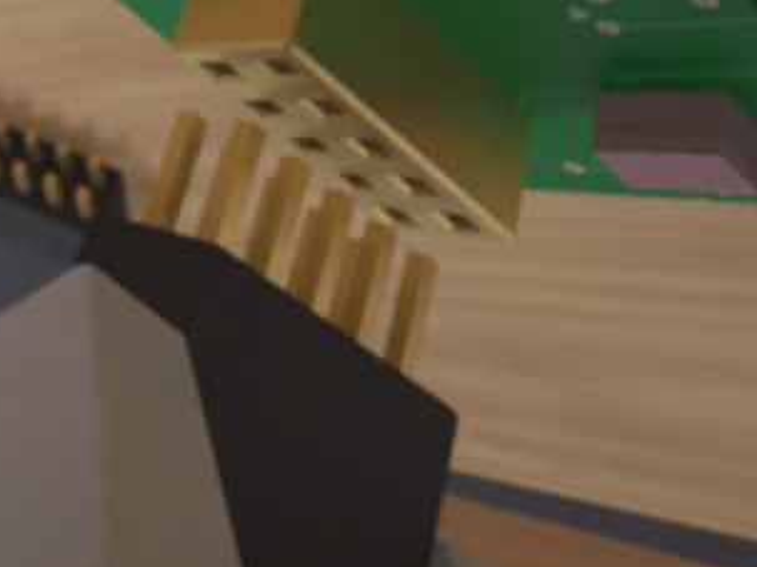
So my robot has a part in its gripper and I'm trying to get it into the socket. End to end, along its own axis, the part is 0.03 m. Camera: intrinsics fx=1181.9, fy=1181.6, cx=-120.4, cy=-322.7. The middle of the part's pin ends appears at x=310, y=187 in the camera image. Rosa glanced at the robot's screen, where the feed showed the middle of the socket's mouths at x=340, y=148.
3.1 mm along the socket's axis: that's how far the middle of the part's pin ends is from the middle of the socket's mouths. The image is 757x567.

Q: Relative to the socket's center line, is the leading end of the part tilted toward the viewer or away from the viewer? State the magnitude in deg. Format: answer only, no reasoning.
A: 6° toward
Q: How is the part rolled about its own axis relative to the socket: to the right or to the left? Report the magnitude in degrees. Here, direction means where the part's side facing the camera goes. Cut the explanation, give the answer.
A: 3° right
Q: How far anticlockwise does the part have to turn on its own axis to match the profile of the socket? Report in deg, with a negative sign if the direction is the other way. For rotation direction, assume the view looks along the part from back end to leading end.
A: +3
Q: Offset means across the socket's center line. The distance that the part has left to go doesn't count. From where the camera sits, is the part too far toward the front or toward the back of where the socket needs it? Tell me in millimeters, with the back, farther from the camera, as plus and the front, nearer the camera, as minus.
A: +1 mm
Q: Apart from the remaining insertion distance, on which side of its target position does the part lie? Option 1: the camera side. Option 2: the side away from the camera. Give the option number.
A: 2
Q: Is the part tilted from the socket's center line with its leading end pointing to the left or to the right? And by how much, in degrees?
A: 2° right
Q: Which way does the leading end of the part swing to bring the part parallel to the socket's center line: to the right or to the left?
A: Left
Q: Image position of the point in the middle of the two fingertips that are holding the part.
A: x=219, y=498
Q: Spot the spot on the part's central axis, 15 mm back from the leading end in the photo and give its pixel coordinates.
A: x=249, y=408
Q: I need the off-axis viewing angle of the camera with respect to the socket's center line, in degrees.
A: 68
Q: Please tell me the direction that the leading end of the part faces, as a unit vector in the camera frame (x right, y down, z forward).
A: [0.43, -0.78, 0.46]
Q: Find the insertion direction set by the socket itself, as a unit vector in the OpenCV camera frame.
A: [0.43, -0.72, 0.55]
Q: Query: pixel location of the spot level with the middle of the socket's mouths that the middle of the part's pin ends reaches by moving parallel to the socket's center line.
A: x=320, y=146
